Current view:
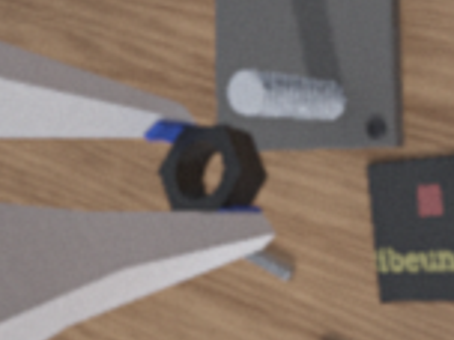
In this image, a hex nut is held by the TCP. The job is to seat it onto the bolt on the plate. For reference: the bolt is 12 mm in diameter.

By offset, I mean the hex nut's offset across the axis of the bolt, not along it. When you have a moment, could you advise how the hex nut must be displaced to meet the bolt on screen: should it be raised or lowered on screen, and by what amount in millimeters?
Raised, 20.4 mm
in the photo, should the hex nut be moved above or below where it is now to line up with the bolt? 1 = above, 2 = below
1
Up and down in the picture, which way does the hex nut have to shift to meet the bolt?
Up
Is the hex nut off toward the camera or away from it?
toward
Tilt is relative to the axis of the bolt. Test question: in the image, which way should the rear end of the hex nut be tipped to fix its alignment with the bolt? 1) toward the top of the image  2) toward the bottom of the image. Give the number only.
2
